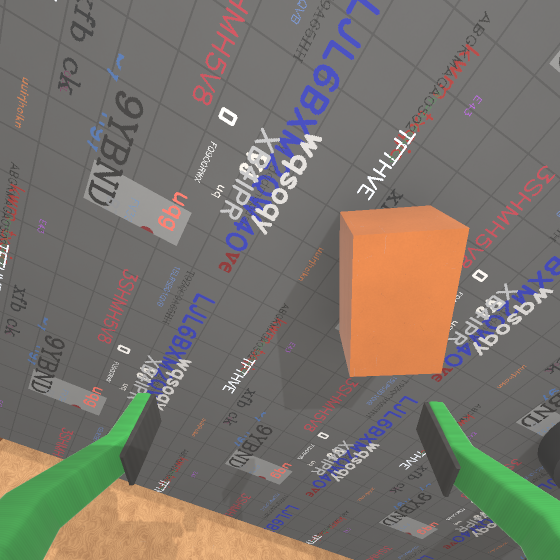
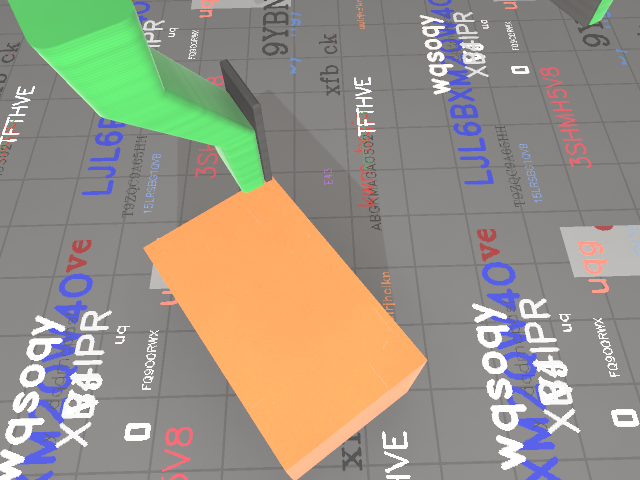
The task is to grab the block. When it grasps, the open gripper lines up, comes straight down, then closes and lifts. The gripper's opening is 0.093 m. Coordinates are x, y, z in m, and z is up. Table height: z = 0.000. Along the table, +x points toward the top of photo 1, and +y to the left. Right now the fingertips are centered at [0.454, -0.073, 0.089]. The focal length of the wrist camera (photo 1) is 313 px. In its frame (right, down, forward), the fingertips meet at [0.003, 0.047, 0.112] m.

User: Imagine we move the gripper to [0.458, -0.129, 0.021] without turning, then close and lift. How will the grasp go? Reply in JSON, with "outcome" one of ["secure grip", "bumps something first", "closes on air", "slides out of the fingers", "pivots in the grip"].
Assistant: {"outcome": "secure grip"}

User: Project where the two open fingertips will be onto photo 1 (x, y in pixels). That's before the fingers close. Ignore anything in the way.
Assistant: [306, 303] and [479, 307]

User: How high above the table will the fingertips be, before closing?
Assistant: 0.021 m
